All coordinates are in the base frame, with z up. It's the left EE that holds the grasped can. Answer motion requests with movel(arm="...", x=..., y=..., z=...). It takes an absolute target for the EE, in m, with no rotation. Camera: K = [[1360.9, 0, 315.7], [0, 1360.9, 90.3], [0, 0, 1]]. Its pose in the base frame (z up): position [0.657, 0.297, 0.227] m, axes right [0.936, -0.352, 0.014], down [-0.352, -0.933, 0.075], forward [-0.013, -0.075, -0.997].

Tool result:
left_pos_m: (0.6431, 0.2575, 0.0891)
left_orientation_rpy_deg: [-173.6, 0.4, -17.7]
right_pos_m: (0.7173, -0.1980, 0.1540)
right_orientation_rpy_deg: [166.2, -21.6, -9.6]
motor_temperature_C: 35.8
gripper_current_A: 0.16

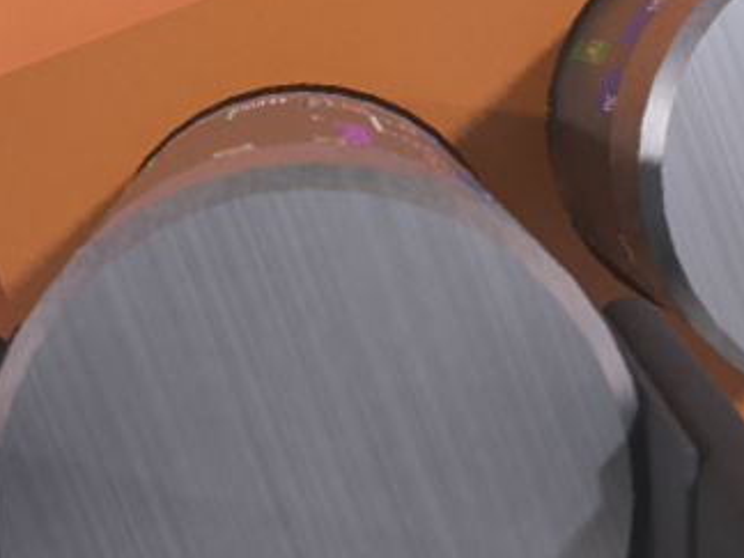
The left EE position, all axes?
(0.6431, 0.2575, 0.0891)
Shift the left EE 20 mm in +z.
movel(arm="left", x=0.6431, y=0.2575, z=0.1091)
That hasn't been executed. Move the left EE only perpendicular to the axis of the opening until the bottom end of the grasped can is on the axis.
movel(arm="left", x=0.6430, y=0.2566, z=0.0891)
